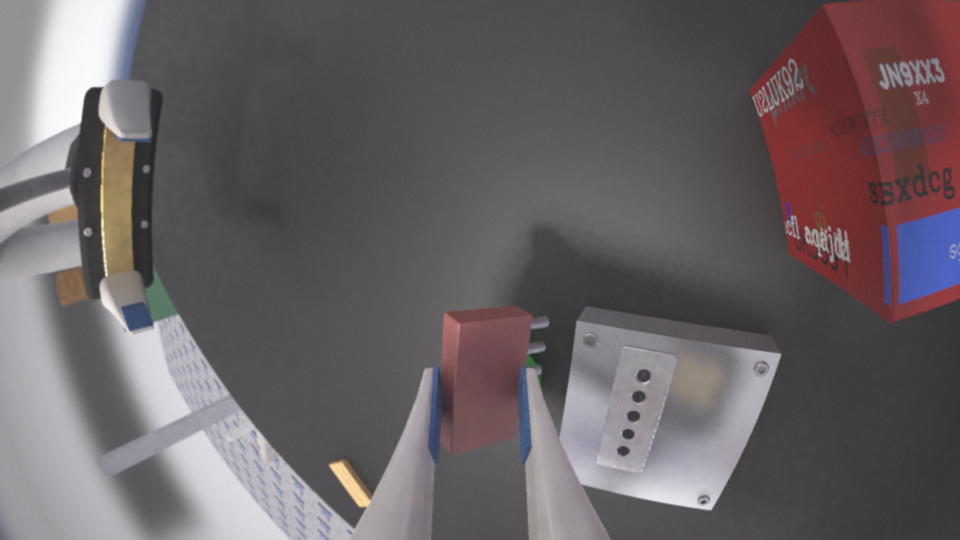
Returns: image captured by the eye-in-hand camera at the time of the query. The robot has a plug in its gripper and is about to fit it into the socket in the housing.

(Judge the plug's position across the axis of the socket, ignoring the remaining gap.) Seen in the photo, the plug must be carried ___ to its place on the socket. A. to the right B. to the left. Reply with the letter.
A
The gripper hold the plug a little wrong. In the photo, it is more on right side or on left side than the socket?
Left side
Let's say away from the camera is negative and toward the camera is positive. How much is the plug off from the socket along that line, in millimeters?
+9.2 mm
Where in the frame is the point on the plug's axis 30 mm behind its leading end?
(451, 387)
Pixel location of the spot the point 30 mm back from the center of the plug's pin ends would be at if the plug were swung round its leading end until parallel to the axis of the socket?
(497, 422)
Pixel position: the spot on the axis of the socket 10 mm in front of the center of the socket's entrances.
(629, 435)
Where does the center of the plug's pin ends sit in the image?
(538, 369)
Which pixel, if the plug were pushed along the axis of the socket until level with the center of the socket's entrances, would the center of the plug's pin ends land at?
(547, 357)
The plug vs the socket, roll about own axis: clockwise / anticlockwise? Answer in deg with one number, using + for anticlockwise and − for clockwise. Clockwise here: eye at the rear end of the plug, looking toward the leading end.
0.0
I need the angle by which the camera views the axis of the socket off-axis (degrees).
35.2 deg
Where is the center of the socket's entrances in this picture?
(633, 417)
